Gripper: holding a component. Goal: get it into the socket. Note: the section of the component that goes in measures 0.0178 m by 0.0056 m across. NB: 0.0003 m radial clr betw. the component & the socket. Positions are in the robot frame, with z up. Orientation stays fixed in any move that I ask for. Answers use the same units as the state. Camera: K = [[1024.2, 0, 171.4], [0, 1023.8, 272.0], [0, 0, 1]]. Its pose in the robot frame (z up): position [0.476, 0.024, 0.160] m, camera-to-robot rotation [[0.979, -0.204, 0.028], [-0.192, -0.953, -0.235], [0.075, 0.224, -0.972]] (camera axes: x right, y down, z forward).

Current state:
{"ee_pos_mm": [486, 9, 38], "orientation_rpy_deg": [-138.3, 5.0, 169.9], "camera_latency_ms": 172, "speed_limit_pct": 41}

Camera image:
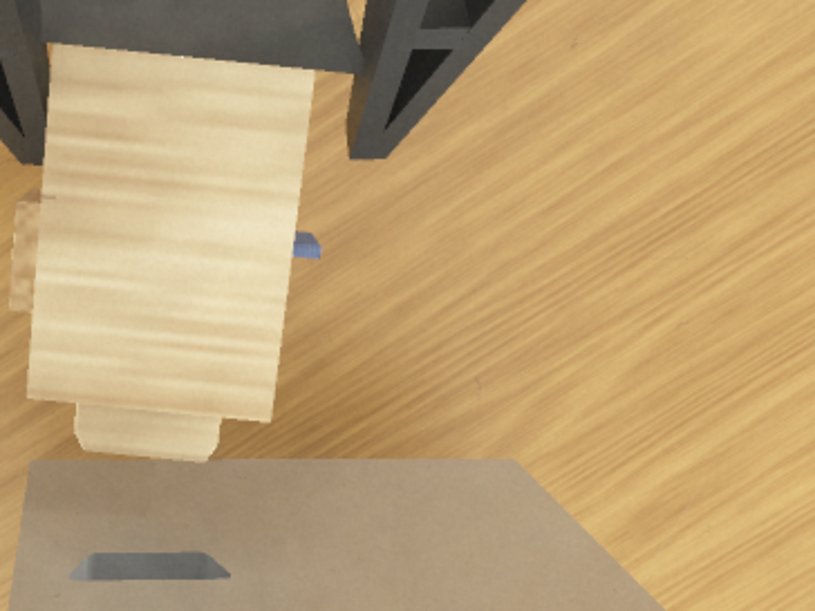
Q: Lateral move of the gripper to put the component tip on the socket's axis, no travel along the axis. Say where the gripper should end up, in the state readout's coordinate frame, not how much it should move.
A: [486, 9, 51]
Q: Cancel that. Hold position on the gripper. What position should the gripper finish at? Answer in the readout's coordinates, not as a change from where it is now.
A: [486, 9, 38]
